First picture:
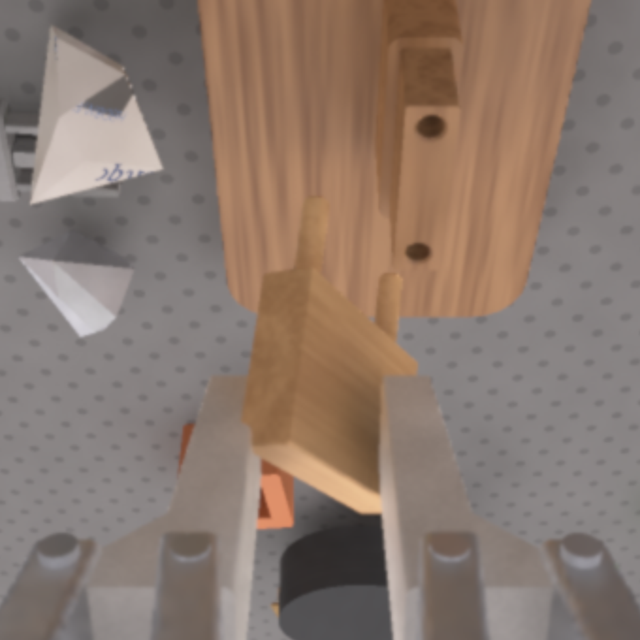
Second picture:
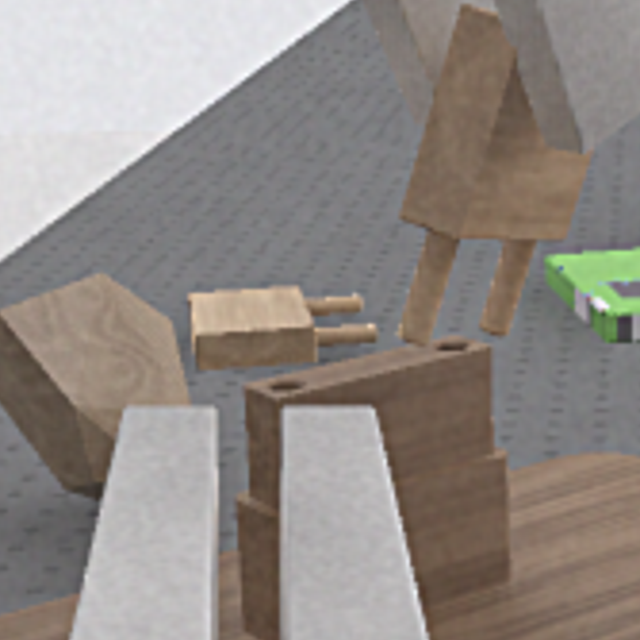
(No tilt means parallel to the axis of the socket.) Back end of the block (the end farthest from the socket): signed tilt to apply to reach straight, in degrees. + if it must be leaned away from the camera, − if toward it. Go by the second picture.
-5°

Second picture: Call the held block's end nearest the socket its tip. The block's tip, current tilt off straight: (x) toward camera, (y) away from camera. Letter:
x

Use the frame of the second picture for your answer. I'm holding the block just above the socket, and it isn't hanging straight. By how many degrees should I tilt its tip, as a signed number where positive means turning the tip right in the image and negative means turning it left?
18°

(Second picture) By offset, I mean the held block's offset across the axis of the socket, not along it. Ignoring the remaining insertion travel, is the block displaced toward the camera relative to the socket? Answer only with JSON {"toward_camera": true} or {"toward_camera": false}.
{"toward_camera": true}

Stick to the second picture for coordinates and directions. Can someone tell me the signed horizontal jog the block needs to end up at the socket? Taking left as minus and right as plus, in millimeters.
-11 mm
